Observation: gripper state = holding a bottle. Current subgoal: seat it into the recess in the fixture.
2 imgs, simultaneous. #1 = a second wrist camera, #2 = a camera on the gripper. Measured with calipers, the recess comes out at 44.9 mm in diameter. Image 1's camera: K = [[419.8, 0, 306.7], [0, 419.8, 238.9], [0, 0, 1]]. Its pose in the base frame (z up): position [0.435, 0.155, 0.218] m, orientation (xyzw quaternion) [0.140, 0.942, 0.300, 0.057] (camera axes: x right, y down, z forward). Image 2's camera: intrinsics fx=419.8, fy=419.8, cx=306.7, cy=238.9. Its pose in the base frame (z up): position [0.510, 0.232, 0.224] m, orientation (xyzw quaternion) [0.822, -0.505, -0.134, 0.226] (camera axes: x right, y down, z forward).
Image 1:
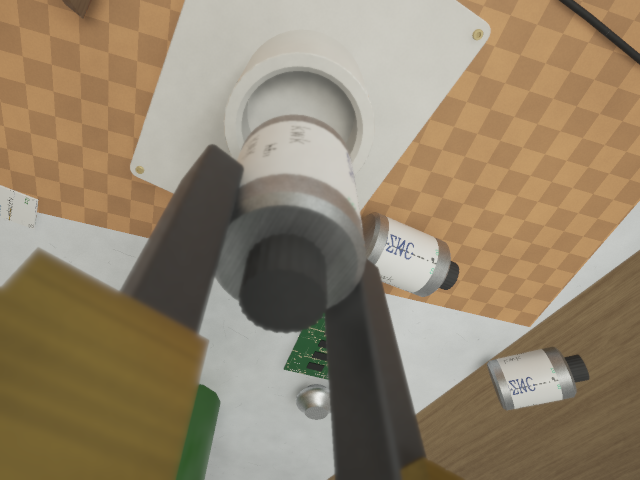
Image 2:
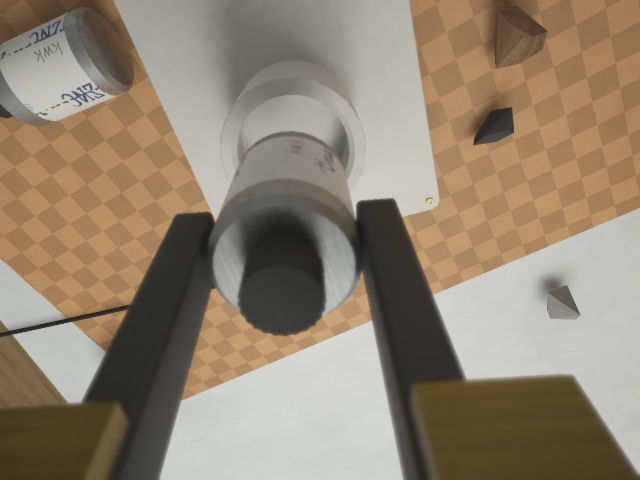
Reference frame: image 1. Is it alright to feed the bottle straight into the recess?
Yes. It's lined up and straight, so guide it straight in.
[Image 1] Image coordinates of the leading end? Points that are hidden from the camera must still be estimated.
(295, 167)
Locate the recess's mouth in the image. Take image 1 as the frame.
(299, 133)
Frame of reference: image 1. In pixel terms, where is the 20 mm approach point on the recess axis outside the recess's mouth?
(296, 155)
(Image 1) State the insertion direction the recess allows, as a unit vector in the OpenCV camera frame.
[0.02, -0.58, 0.81]
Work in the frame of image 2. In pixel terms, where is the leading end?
(291, 183)
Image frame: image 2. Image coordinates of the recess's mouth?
(293, 154)
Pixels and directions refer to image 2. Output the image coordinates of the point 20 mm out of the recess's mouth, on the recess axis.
(292, 173)
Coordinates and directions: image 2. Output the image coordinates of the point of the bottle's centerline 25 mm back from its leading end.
(288, 218)
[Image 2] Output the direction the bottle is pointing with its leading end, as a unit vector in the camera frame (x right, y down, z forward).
[0.00, -0.51, 0.86]
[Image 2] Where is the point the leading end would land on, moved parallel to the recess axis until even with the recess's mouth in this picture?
(293, 154)
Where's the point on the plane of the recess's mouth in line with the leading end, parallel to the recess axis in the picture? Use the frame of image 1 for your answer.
(298, 133)
